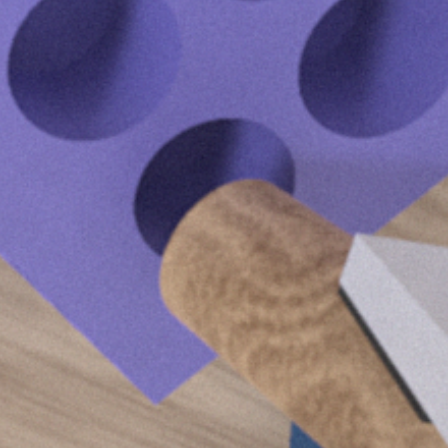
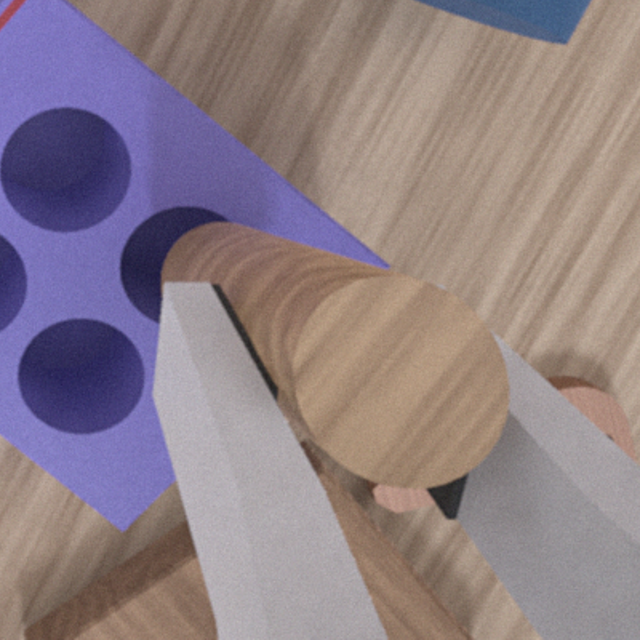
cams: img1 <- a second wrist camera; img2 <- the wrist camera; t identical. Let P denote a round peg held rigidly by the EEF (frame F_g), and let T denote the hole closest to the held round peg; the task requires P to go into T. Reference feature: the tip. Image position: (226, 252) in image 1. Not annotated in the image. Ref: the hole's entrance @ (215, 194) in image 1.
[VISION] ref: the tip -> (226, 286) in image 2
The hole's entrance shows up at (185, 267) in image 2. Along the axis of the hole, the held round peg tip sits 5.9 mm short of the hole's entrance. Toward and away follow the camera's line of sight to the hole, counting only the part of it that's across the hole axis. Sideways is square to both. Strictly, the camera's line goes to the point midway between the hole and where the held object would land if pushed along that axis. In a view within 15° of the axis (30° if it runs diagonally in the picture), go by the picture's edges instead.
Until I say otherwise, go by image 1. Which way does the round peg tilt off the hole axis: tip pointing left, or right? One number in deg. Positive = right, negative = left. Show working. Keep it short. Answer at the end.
Tip at (226, 252)
20 mm back along its center line: (367, 359)
If it were straight, that would be at (321, 366)
The difference has a component of 39.8 px right
At about 10.23 px/mm, that's 39.8 / 10.23 = 3.9 mm
Its back end leans asin(3.9 / 20) = 11° that way, so its tip points left
Answer: -11
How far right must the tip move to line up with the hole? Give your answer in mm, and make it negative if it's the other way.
+3.4
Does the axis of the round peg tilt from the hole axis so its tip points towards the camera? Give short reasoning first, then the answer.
Tip at (226, 252)
20 mm back along its center line: (367, 359)
If it were straight, that would be at (321, 366)
The difference has a component of 28.6 px away from the camera
At about 7.62 px/mm, that's 28.6 / 7.62 = 3.8 mm
Its back end leans asin(3.8 / 20) = 11° that way, so its tip points towards the camera
Answer: Yes
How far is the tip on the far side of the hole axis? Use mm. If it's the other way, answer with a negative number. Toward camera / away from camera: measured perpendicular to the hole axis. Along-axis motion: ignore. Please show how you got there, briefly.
Image 1: tip at (226, 252), hole at (215, 194)
Image 2: tip at (226, 286), hole at (185, 267)
Let g be the gap along the axis, d the offset away from image 1's camera, and s the offset to the right in image 1
s ≈ -3.4 mm
In image 1 it looks 5.7 mm out along the axis: 0.64 g + 0.77 d + 0.01 s = 5.7
In image 2 it looks 3.3 mm across the axis (right is positive): 0.97 d - 0.24 s = 3.3
Solving: g = 5.9 mm, d = 2.6 mm
Answer: +2.6
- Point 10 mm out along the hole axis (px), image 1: (256, 240)
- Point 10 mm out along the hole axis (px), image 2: (206, 297)
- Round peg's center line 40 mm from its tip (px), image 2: (354, 356)
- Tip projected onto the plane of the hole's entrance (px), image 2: (213, 269)
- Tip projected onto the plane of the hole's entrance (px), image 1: (204, 225)
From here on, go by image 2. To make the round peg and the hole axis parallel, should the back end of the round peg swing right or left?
Right
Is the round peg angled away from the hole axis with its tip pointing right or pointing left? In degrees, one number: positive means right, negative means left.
+2
